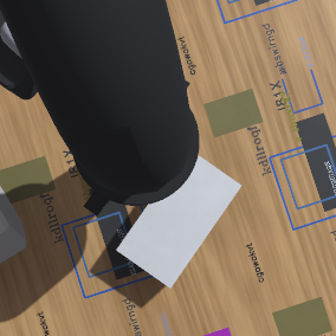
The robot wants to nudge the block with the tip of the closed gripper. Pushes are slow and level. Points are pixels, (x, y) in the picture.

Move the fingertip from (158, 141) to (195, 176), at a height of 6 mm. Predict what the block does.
It slides, and turns clockwise by about 25° (seen from above).
